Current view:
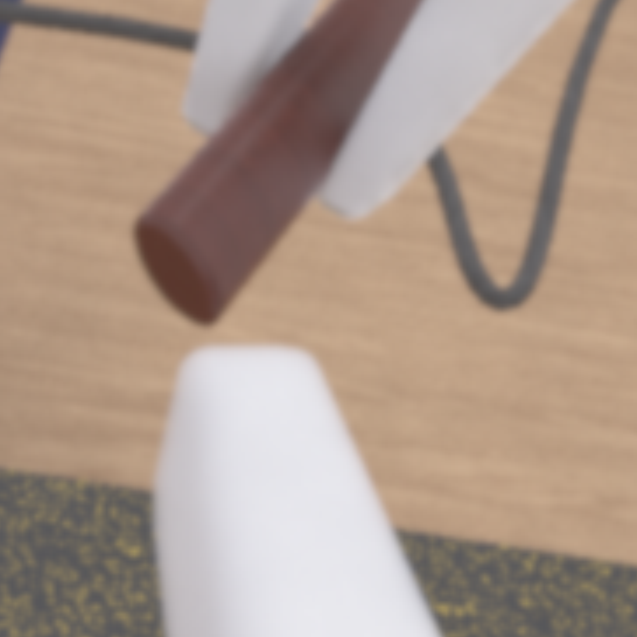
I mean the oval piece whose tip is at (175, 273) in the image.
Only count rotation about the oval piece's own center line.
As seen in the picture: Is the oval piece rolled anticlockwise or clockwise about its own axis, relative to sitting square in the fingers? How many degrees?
clockwise, 32°

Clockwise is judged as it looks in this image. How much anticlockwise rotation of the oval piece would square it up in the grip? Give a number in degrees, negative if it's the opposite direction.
32

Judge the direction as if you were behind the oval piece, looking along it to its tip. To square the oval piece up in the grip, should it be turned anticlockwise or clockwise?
clockwise
